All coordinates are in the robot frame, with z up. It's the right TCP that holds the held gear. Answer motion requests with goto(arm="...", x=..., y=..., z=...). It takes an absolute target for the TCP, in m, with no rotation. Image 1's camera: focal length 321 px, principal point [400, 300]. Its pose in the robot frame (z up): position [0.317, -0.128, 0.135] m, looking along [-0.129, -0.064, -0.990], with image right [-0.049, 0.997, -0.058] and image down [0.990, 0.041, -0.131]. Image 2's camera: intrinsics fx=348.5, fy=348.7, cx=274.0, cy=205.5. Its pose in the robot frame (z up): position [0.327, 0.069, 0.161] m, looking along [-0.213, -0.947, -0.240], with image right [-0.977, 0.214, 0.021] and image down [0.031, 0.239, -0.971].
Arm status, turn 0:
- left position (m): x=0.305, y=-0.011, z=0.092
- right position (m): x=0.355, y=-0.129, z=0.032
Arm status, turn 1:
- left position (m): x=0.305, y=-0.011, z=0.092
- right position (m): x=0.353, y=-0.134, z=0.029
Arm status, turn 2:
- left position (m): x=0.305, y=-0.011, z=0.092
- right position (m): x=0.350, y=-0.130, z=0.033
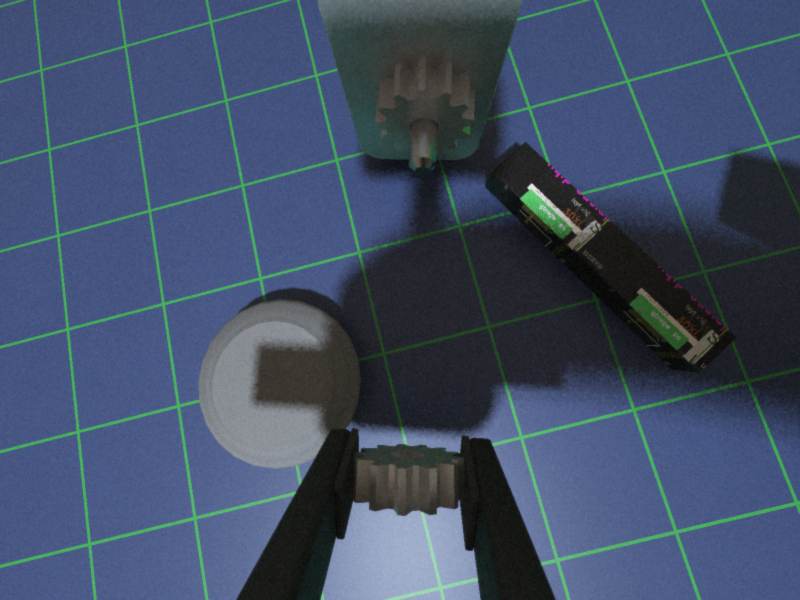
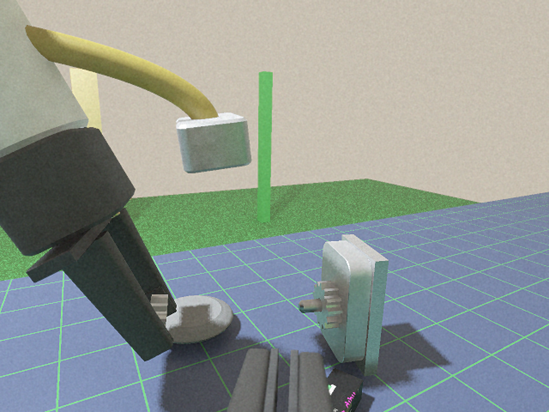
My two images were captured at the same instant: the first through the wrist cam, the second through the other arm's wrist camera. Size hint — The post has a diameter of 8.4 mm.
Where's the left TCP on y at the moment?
-0.011 m
